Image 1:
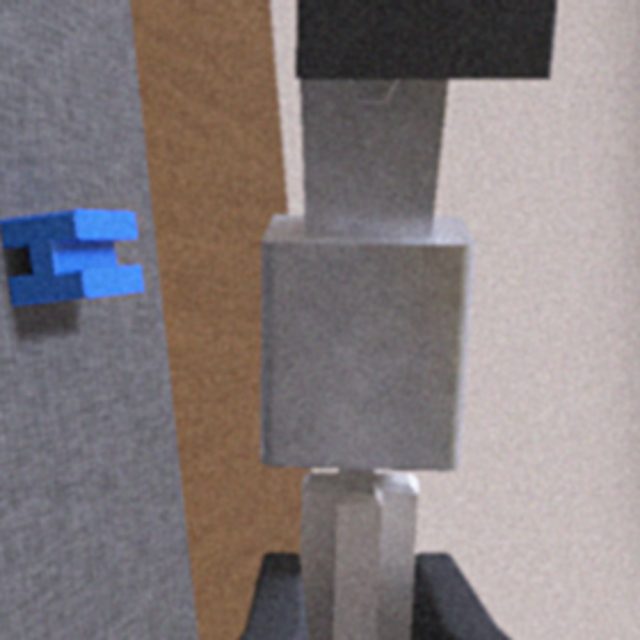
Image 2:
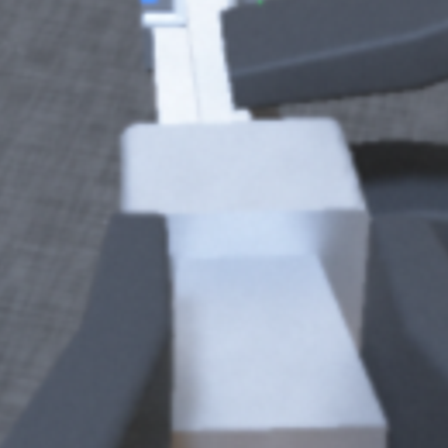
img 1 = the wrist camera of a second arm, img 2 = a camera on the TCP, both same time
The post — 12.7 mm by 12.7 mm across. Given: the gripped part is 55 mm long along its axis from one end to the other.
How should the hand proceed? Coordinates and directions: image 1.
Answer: It's lined up and straight, so slide it straight on.
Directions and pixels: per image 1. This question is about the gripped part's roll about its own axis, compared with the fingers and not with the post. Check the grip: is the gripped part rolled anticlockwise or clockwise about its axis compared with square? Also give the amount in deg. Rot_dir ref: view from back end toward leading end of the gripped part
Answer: 3° anticlockwise
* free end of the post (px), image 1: [359, 477]
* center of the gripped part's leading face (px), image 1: [359, 440]
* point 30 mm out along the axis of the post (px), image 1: [370, 195]
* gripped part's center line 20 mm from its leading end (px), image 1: [366, 254]
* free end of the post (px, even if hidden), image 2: [230, 203]
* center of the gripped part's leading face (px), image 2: [232, 221]
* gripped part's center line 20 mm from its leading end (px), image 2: [245, 311]
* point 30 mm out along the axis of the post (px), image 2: [250, 338]
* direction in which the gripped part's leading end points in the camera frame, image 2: [0.03, -0.41, 0.91]
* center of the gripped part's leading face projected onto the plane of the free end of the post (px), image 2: [229, 205]
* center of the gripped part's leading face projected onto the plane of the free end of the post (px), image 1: [358, 477]
